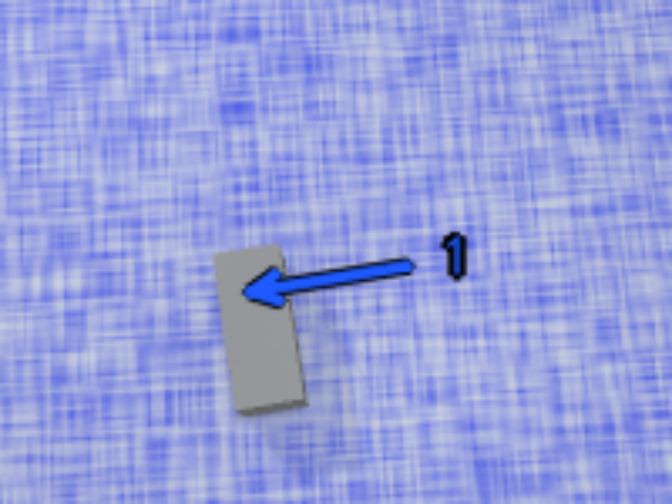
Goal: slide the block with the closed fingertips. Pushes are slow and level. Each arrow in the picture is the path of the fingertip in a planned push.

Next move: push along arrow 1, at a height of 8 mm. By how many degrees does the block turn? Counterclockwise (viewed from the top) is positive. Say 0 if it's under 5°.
35
